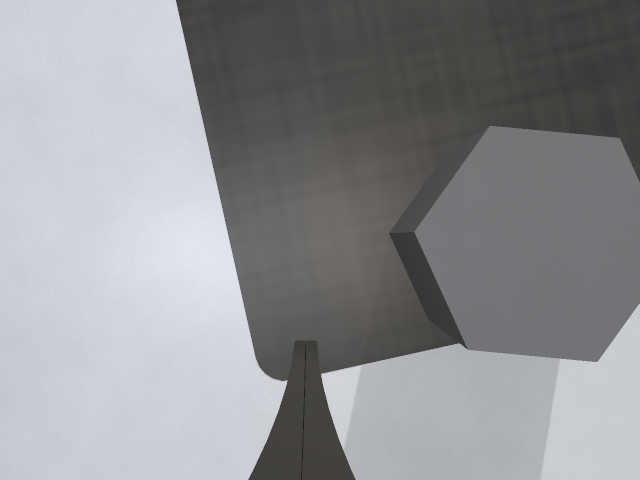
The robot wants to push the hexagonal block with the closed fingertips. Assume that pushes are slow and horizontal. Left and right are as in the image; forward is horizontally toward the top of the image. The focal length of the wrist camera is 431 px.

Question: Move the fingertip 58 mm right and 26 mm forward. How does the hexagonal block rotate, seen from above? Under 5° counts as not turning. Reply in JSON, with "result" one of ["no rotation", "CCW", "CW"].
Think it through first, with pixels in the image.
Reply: The push goes from (306, 345) to (512, 252).
In the image, it goes mostly right.
The center of mass is at (508, 243). Projected to the push's height, it's at (531, 243).
The push's line passes through the center of mass.
Pushing right, through the center of mass, slides it with almost no turn.
Answer: {"result": "no rotation"}

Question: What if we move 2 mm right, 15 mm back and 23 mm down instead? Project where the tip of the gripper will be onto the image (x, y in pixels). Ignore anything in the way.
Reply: (315, 372)

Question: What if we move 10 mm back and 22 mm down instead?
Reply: (308, 359)

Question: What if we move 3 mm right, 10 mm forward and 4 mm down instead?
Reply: (317, 306)

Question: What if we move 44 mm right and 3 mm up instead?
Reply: (466, 348)
